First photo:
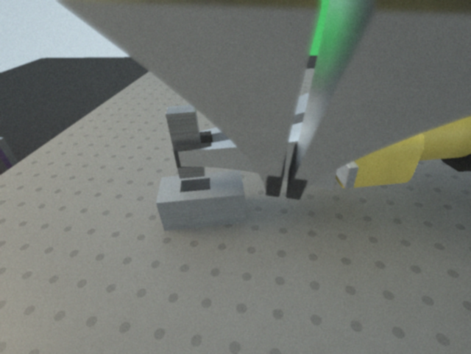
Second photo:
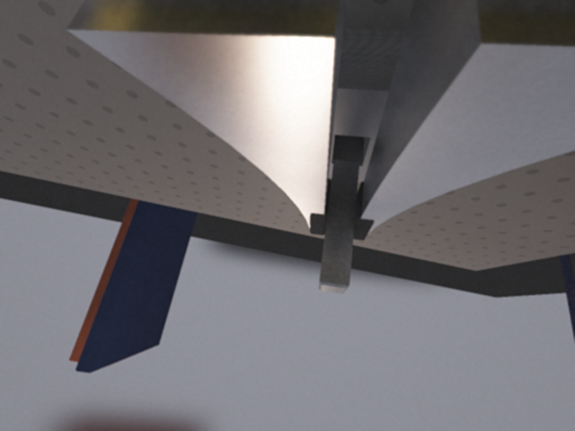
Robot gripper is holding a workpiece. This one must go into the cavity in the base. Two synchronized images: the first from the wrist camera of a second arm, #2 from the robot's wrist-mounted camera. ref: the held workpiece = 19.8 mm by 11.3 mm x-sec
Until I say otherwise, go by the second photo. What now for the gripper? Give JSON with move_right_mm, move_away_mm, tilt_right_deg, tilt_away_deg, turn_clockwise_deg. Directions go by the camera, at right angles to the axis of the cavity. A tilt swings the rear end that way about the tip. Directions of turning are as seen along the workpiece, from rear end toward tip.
{"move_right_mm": 1.4, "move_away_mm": -0.8, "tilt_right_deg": 0, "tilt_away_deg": 0, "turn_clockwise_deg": 0}
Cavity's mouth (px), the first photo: (195, 184)
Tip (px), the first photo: (192, 174)
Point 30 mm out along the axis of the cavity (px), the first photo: (189, 153)
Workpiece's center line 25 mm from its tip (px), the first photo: (187, 147)
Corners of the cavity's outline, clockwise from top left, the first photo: (181, 180), (210, 177), (210, 189), (179, 192)
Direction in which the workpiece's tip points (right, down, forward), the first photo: [0.05, 0.80, 0.60]
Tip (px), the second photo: (344, 170)
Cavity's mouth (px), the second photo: (349, 151)
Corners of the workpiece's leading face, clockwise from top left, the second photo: (336, 159), (357, 161), (352, 180), (333, 178)
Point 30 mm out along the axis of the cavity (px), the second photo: (343, 208)
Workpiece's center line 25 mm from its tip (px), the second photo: (339, 219)
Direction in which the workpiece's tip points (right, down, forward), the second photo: [0.16, -0.92, 0.35]
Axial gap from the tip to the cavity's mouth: 10.0 mm
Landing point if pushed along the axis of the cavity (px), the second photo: (346, 152)
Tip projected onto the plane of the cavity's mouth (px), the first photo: (194, 183)
